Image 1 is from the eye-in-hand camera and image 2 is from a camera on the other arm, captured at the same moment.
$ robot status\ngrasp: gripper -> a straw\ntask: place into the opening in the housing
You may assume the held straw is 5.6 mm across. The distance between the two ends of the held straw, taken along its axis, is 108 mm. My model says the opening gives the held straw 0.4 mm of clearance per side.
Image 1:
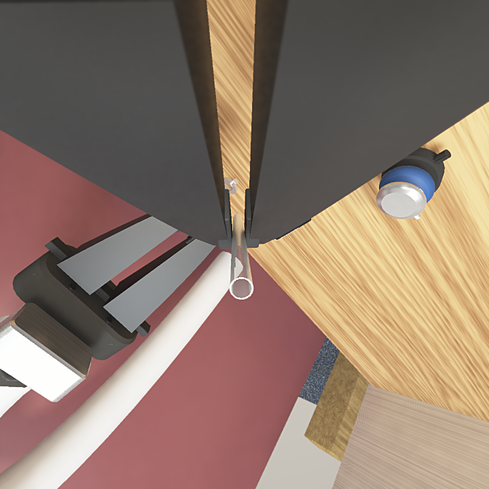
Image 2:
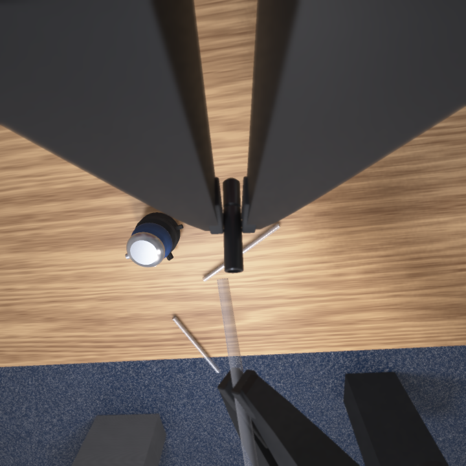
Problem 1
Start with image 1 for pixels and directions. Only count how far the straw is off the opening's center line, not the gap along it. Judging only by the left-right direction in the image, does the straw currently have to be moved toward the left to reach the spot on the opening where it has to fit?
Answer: Yes
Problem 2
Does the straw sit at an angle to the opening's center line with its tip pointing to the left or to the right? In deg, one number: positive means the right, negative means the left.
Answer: 1
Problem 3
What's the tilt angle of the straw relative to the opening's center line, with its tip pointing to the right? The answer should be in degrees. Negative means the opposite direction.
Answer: 1
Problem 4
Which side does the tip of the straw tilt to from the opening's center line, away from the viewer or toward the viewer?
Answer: Away
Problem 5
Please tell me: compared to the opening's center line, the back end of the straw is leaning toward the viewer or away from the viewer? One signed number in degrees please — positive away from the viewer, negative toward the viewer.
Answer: -10
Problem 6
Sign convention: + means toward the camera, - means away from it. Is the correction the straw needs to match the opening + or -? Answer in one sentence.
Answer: The correction is -.
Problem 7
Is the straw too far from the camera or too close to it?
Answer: Too close to the camera, by 2 mm.
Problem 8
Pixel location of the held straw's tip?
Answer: (237, 218)
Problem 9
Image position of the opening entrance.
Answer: (219, 218)
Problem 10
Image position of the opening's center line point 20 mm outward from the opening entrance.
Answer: (217, 230)
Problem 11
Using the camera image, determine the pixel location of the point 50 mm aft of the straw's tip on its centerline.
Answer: (238, 235)
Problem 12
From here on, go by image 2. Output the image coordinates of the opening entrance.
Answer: (233, 271)
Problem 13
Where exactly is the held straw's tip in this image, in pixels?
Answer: (222, 279)
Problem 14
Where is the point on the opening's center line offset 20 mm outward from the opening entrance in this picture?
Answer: (235, 317)
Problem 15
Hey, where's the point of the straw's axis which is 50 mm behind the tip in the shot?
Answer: (240, 393)
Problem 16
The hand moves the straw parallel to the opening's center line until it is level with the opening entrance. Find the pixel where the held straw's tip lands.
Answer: (222, 276)
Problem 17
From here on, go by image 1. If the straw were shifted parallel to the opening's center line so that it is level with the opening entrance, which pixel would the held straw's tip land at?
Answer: (237, 217)
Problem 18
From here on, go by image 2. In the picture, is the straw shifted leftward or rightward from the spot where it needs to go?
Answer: It's shifted leftward.
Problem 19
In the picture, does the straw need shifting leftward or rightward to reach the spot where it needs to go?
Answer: It needs shifting rightward.
